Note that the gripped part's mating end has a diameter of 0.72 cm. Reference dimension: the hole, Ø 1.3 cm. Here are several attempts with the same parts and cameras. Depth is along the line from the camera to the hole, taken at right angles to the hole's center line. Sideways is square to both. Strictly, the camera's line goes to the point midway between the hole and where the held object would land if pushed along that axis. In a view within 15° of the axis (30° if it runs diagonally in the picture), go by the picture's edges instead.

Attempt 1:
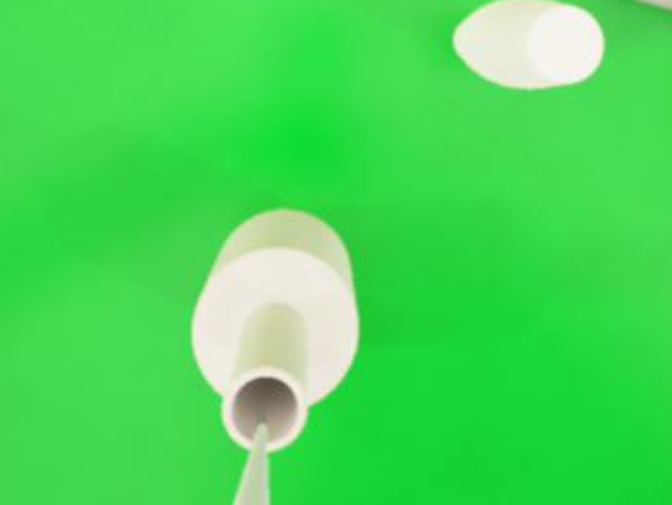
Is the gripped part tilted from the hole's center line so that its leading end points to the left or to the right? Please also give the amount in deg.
0°

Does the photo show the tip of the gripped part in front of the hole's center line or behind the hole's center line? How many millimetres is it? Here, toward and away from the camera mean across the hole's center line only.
0 mm

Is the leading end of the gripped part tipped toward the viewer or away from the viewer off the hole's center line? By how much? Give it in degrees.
0°

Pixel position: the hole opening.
[264, 410]

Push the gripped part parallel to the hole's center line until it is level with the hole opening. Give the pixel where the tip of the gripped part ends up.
[264, 410]

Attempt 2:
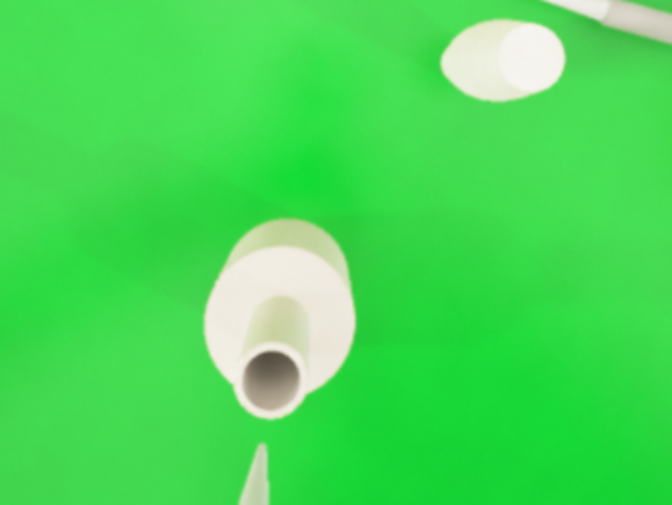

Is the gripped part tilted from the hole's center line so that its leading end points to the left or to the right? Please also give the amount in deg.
0°

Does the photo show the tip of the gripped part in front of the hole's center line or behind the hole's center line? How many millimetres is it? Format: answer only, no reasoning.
2 mm behind

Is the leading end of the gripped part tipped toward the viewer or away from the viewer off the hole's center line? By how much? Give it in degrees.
0°

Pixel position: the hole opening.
[271, 380]

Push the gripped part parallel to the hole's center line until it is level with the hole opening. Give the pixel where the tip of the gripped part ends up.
[271, 387]

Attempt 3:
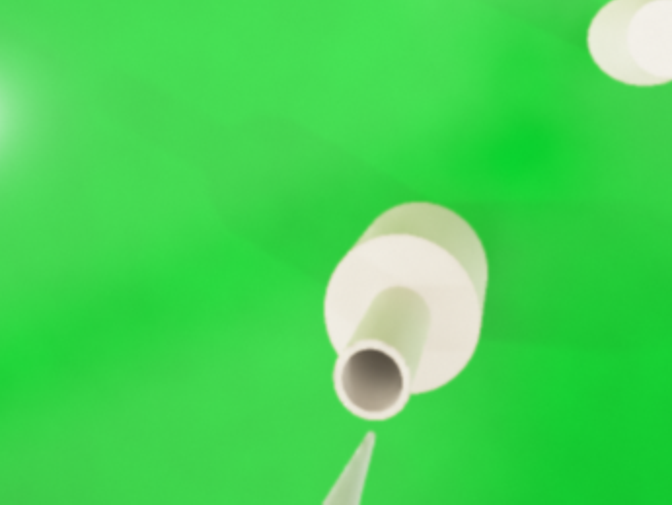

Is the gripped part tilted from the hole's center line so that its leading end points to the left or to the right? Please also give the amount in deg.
1° right

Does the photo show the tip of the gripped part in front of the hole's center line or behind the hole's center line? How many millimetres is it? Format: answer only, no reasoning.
1 mm behind

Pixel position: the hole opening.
[372, 380]

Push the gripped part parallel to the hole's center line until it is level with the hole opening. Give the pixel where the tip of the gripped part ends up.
[387, 392]

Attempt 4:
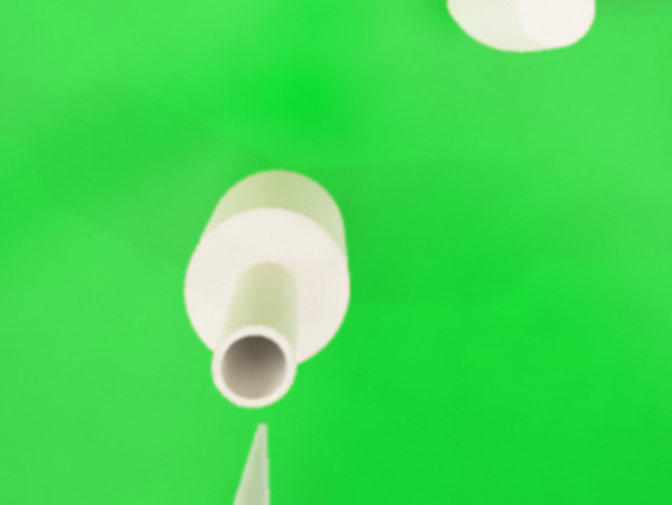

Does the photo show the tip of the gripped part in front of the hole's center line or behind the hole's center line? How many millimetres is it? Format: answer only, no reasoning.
7 mm behind

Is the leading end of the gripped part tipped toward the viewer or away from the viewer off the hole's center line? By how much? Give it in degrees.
3° away

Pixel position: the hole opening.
[254, 367]

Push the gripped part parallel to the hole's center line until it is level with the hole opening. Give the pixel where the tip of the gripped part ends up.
[265, 401]

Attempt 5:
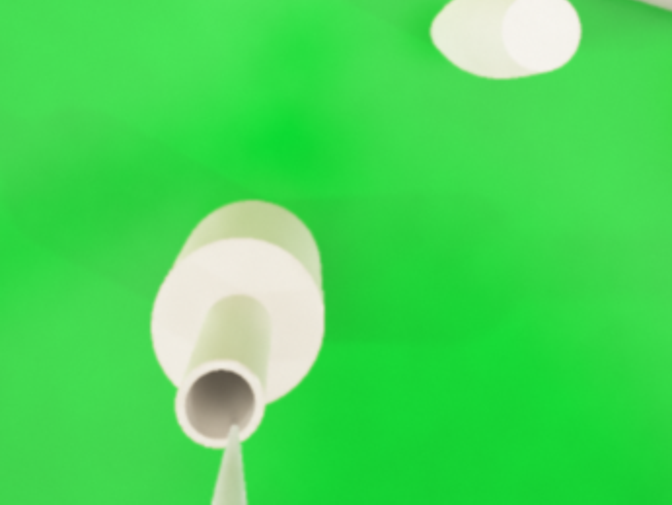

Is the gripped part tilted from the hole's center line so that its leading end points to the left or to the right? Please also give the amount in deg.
3° left

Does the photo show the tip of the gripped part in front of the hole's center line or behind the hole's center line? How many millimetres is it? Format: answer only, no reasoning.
3 mm behind

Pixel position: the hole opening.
[220, 404]

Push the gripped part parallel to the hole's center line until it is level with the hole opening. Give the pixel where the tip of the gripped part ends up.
[235, 425]

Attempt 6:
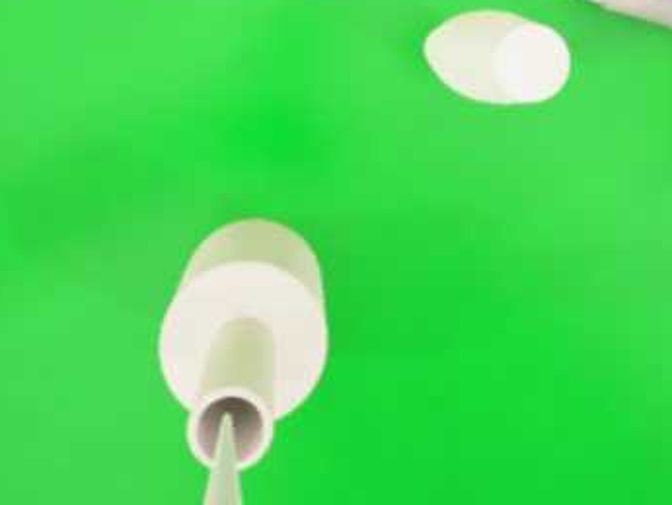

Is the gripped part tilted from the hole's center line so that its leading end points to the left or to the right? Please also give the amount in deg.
4° left

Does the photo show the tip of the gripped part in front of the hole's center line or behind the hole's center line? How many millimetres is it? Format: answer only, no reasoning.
6 mm in front

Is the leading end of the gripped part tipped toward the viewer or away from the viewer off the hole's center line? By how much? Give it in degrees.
1° toward

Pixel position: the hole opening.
[230, 429]

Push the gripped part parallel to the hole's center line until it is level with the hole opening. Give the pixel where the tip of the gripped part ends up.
[229, 400]

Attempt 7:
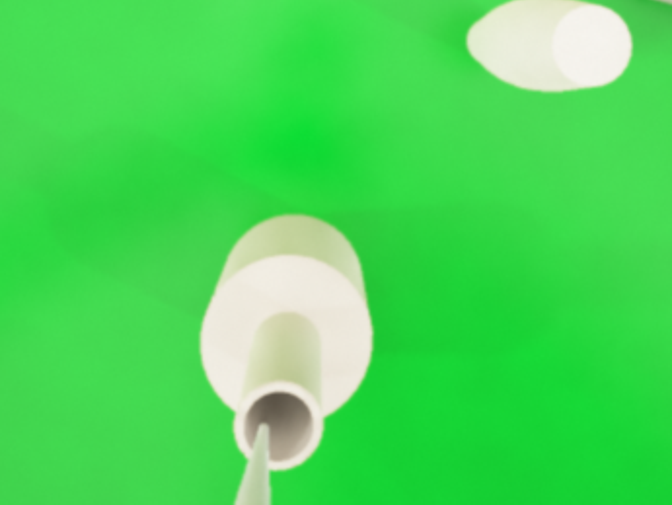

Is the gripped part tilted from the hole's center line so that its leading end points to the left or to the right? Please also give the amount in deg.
0°

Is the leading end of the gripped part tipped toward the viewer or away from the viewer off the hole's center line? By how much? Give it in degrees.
0°

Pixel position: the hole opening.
[278, 426]

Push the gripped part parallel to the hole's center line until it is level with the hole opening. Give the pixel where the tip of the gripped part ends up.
[263, 426]

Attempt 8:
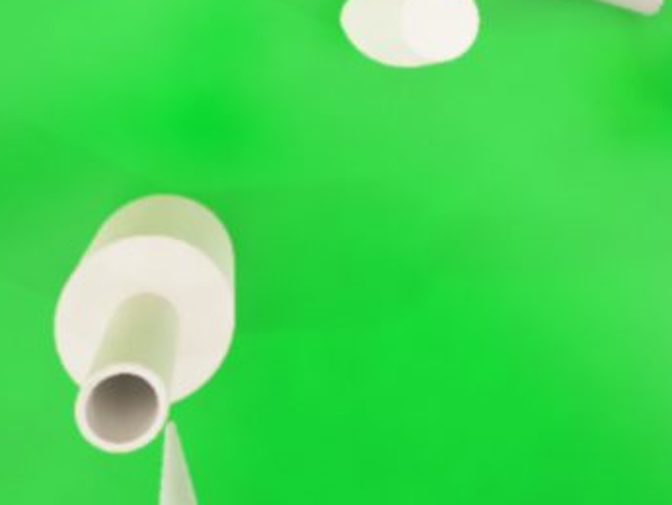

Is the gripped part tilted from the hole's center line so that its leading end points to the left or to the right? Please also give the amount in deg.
7° left

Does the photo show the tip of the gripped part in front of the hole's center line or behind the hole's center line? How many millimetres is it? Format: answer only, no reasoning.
1 mm behind

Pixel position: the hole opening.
[122, 408]

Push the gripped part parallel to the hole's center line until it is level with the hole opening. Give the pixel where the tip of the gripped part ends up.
[171, 419]
